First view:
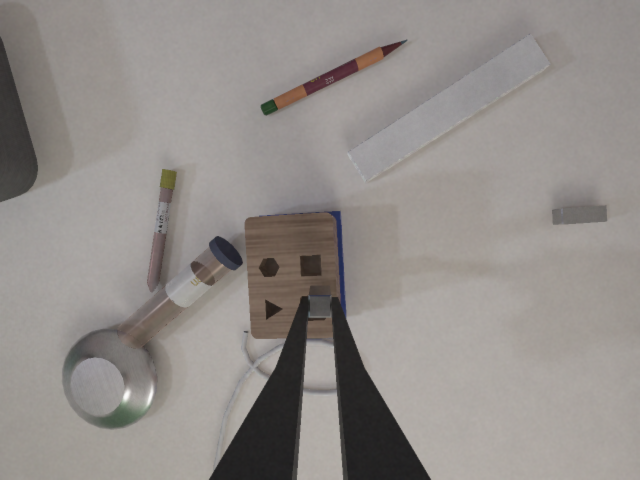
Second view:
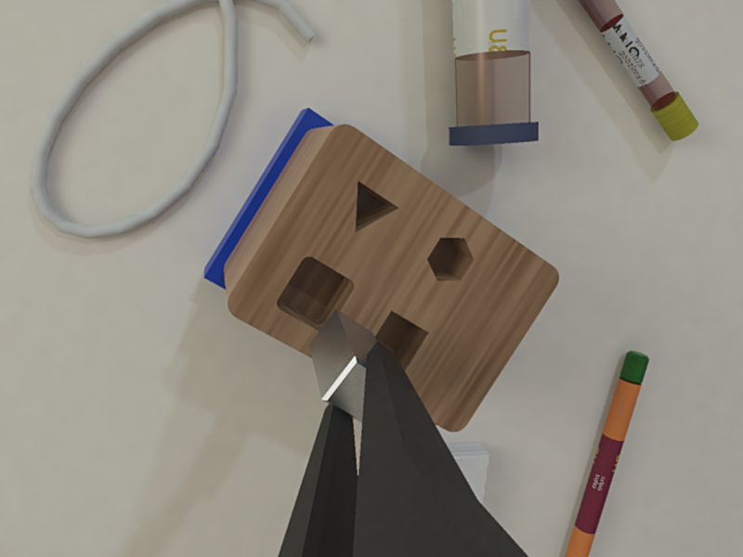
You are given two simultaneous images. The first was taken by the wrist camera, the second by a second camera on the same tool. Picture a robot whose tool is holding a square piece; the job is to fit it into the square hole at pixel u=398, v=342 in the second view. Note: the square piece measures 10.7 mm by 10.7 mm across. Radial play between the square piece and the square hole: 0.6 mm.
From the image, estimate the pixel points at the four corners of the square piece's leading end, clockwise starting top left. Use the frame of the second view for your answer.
(336, 311), (367, 332), (344, 362), (312, 342)
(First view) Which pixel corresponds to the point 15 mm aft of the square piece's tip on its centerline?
(320, 300)
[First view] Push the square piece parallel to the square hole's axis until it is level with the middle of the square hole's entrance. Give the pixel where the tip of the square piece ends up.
(321, 292)
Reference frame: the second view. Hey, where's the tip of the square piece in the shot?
(340, 337)
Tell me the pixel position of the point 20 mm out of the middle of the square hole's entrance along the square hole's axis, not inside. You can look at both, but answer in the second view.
(424, 370)
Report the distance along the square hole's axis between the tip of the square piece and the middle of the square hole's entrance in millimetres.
5.9 mm
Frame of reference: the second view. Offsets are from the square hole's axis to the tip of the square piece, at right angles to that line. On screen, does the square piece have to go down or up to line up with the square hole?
Down
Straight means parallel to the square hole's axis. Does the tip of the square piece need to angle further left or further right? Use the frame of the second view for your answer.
Further left
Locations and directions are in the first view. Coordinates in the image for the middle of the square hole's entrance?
(310, 265)
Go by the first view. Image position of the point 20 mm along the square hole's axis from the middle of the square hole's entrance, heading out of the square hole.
(305, 269)
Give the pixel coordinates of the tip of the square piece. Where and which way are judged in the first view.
(320, 294)
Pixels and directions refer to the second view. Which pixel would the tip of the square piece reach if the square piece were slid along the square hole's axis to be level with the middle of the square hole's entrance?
(335, 330)
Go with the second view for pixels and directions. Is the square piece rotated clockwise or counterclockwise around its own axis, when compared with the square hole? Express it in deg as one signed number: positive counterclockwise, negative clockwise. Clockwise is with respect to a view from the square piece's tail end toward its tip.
-3
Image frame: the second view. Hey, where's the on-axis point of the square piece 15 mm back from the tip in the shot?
(350, 364)
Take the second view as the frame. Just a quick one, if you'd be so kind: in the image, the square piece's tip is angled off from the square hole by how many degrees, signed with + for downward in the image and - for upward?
-5°
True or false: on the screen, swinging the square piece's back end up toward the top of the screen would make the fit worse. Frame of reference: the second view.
False
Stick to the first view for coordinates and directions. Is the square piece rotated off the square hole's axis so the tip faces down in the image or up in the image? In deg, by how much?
0°
